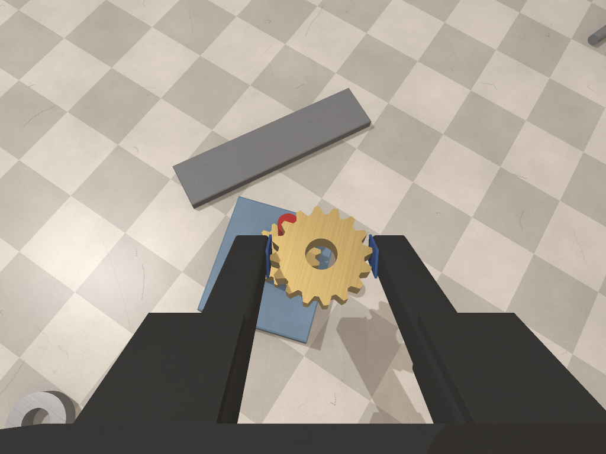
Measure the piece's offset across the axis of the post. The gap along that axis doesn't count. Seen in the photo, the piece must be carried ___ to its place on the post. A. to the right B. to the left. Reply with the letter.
B
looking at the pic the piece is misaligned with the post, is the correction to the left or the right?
to the left
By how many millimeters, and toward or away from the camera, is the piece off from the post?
18.8 mm toward the camera.
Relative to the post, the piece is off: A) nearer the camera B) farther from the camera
A
